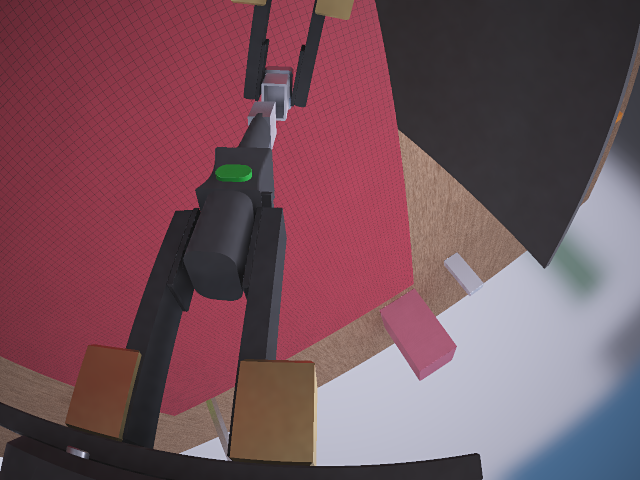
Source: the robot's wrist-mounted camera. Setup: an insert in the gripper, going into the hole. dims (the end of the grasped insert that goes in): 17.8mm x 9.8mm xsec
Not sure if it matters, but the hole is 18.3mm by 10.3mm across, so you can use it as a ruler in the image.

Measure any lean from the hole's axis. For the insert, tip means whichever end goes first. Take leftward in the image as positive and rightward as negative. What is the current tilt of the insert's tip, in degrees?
-2°
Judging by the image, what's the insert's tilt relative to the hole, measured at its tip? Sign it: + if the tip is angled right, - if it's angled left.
2°
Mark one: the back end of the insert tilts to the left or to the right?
left
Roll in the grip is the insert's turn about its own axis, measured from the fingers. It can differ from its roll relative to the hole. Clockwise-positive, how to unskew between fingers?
-4°
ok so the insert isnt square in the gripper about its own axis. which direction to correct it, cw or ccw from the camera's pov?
ccw
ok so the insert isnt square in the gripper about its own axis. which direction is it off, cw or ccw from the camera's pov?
cw
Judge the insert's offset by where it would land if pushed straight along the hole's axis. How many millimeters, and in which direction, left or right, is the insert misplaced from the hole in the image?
1.7 mm, left
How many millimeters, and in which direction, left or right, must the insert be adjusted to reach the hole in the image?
1.7 mm, right
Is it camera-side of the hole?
No.
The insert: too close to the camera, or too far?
Too far
